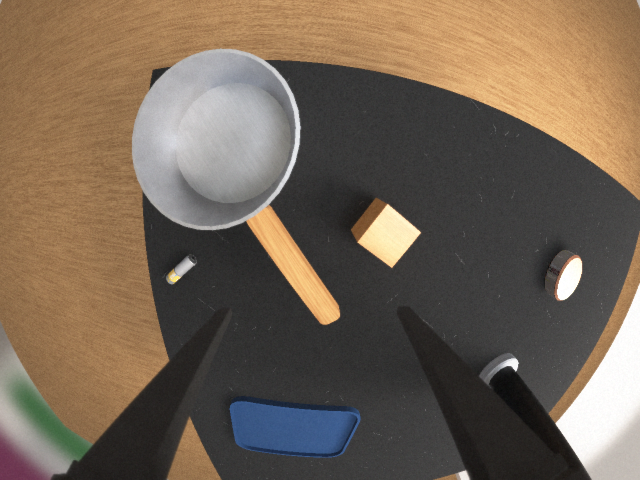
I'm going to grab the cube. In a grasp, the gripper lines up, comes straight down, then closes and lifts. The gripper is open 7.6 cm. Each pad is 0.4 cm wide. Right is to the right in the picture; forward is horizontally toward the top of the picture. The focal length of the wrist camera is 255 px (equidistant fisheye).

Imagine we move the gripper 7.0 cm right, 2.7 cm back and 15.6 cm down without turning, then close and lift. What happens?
It slips out as the fingers close.

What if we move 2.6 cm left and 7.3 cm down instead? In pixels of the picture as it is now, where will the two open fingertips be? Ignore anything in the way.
(226, 255) and (330, 255)

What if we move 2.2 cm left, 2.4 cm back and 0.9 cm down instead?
(206, 336) and (345, 340)
